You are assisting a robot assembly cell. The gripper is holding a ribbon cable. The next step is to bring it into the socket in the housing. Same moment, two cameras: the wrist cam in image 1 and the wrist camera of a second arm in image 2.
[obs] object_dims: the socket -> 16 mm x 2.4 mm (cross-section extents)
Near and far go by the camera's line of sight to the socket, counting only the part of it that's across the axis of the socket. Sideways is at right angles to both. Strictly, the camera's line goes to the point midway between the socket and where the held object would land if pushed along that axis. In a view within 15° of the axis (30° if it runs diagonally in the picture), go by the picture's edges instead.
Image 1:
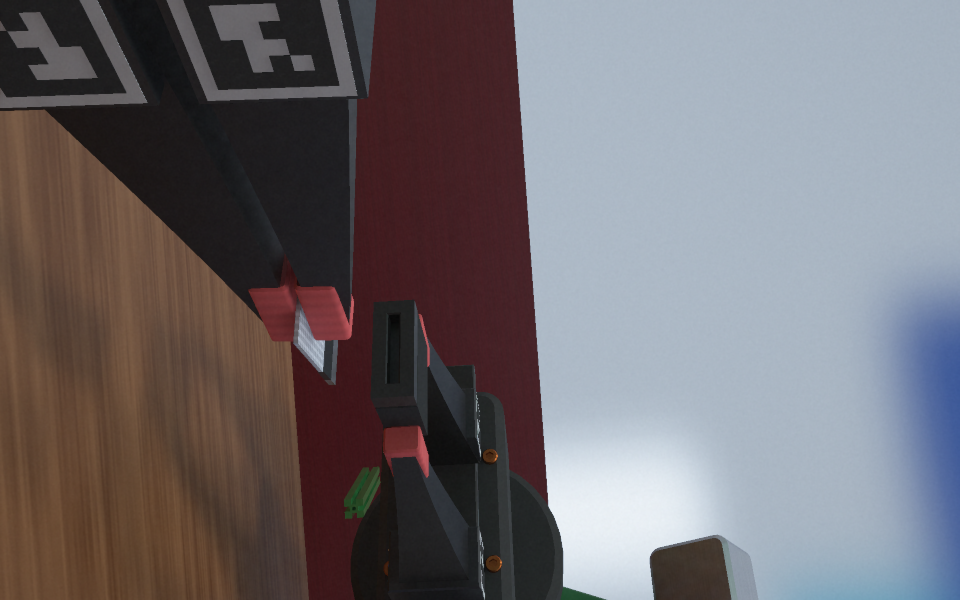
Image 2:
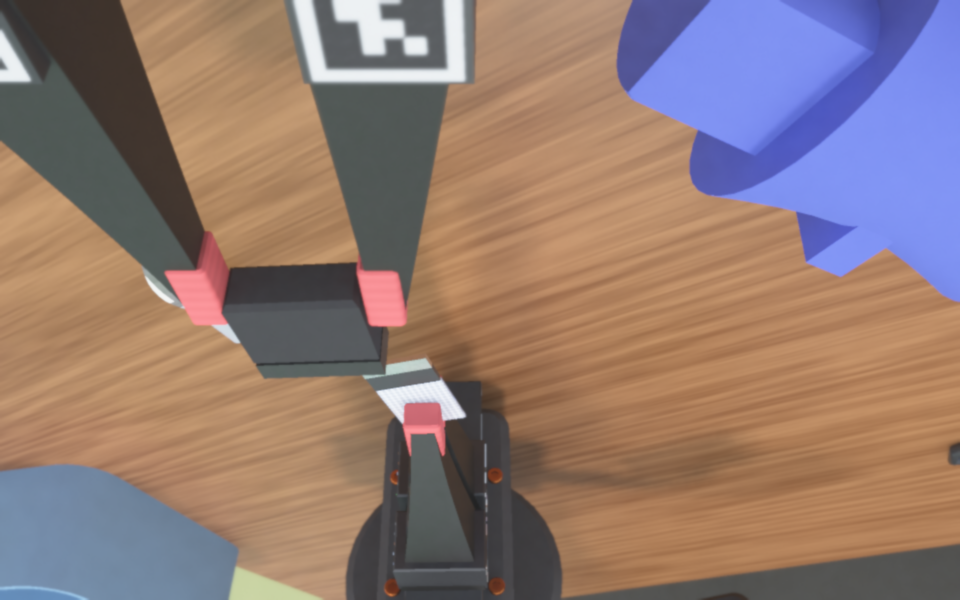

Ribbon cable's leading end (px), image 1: (334, 346)
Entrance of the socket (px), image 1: (393, 347)
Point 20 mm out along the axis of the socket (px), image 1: (376, 301)
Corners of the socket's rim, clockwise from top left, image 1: (388, 314), (399, 313), (398, 382), (386, 382)
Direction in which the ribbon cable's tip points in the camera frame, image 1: [0.04, 0.32, 0.95]
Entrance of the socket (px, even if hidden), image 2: (327, 355)
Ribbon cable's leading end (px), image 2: (391, 361)
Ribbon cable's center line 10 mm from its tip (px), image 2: (408, 383)
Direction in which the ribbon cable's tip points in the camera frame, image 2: [-0.27, -0.53, -0.80]
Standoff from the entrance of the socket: 18.3 mm
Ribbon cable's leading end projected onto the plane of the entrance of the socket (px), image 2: (374, 315)
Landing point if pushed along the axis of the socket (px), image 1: (353, 385)
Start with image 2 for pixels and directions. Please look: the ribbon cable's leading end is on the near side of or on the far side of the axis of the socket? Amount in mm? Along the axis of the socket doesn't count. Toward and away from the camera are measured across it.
3.8 mm to the far side
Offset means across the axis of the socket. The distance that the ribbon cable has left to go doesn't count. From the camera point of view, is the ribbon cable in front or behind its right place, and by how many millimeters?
Behind, 3.8 mm
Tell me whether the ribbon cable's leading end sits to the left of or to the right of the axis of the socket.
Right
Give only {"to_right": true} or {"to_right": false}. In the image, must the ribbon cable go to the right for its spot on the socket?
{"to_right": false}
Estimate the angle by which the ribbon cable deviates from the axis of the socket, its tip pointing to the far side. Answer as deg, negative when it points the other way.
6
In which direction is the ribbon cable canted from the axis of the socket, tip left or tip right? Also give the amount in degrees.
9 degrees left
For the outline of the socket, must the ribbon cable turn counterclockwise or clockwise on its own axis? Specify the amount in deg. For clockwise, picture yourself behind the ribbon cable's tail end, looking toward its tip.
3 degrees counterclockwise
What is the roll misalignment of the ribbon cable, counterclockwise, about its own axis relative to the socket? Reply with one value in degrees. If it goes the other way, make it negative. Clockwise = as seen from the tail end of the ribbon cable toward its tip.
-3
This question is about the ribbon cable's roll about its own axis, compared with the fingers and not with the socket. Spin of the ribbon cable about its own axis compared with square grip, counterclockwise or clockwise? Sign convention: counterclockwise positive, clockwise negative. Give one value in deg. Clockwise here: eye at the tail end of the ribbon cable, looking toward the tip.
-1
